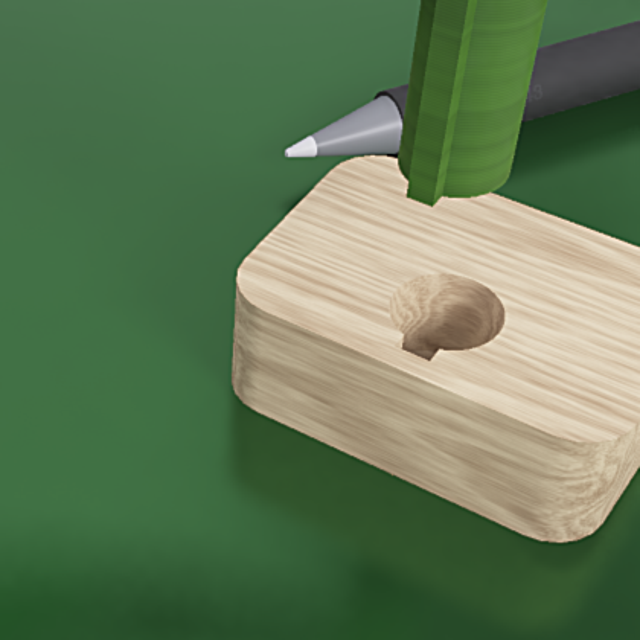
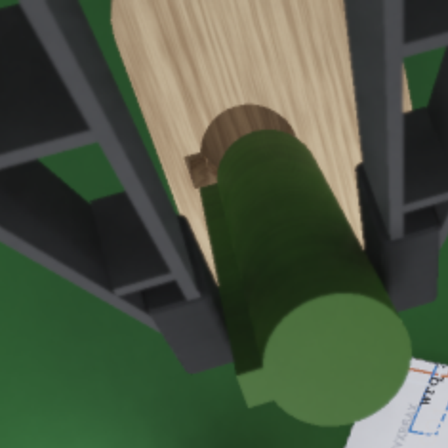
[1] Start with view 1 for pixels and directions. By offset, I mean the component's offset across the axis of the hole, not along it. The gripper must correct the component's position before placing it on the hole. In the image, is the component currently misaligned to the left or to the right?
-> To the left

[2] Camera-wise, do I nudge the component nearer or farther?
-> nearer

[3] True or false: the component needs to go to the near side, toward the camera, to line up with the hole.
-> True

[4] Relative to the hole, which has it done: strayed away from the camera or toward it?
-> away
